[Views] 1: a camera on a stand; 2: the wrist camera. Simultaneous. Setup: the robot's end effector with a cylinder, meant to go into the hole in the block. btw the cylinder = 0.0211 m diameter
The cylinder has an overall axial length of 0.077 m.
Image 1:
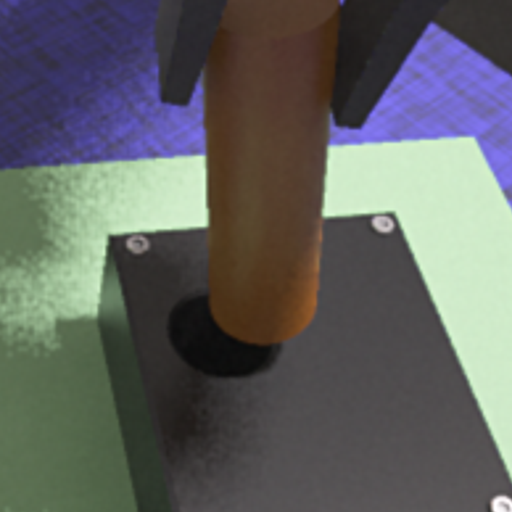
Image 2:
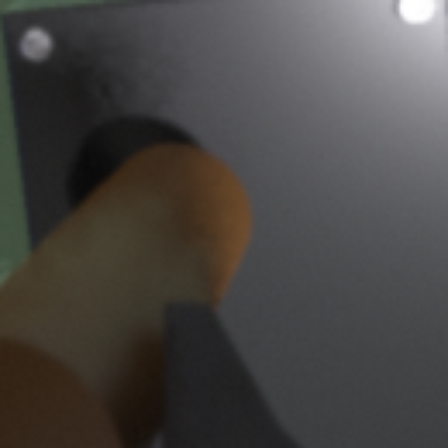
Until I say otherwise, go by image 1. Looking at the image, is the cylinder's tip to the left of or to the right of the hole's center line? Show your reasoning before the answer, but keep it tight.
Tip at (262, 300), hole at (222, 331)
Gap along the axis ≈ 11.8 mm
Pushed straight in, it lands at (251, 335)
Its miss has a component of 28.9 px to the right
Scale that way ≈ 4.85 px/mm
Offset = 28.9 / 4.85 = 6.0 mm
So: right
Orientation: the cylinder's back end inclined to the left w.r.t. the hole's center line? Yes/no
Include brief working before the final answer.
Tip at (262, 300)
50 mm back along its center line: (266, 121)
If it were straight, that would be at (319, 121)
The difference has a component of 50.4 px to the left
At about 6.01 px/mm, that's 50.4 / 6.01 = 8.4 mm
Its back end leans asin(8.4 / 50) = 10° that way, so its tip points to the right
So: yes
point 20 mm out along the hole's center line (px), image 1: (239, 272)
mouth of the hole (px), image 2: (139, 186)
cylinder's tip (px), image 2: (177, 214)
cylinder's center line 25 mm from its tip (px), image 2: (139, 267)
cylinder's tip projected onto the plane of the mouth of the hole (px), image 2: (179, 192)
